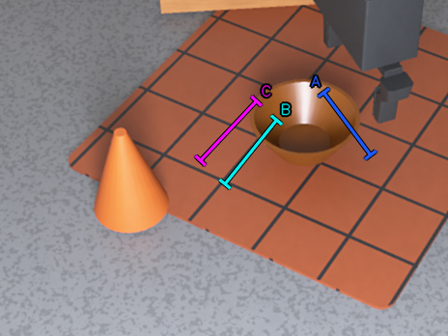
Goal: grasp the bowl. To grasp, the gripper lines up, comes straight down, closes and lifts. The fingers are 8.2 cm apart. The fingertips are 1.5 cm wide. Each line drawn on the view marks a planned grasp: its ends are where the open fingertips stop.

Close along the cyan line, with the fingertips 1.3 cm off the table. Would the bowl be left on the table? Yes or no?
Yes
